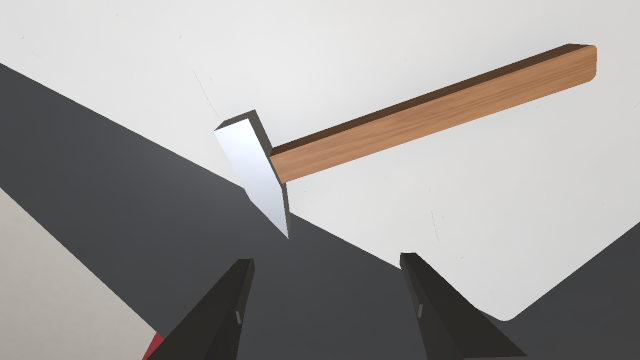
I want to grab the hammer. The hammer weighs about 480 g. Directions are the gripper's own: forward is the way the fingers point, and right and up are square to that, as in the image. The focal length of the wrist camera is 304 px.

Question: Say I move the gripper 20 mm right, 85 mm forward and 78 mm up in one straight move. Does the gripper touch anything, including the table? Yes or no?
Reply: No

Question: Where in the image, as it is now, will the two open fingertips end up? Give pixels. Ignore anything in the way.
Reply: [295, 65] and [408, 60]

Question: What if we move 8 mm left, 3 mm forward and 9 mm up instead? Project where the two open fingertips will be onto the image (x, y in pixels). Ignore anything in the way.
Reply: [236, 244] and [382, 239]

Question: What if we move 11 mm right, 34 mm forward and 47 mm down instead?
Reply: [291, 281] and [398, 277]

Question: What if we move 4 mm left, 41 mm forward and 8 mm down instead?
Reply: [262, 225] and [375, 221]

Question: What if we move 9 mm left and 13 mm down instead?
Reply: [238, 284] and [378, 279]
